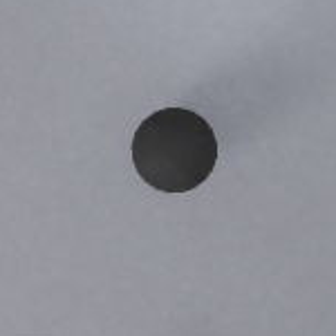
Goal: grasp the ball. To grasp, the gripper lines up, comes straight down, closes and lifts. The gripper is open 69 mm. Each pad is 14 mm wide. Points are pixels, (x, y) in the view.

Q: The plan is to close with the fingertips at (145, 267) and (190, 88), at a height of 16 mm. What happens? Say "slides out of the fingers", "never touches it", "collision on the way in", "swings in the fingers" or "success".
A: success
